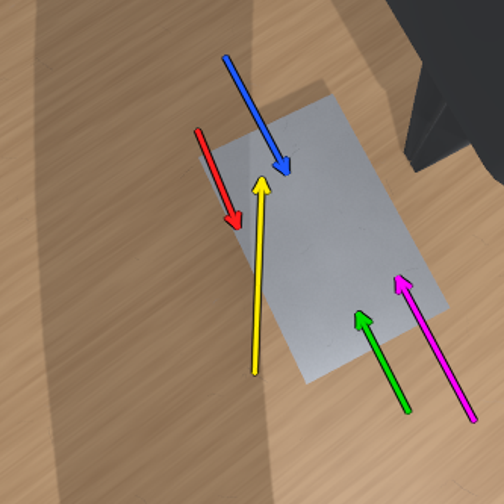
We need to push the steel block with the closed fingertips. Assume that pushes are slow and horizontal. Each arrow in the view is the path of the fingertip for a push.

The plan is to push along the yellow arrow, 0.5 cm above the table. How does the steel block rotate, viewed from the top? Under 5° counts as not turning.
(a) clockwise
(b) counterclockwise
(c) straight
a

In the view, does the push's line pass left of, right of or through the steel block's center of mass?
Left of it

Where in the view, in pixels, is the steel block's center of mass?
(320, 237)

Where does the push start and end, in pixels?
From (254, 373) to (261, 179)
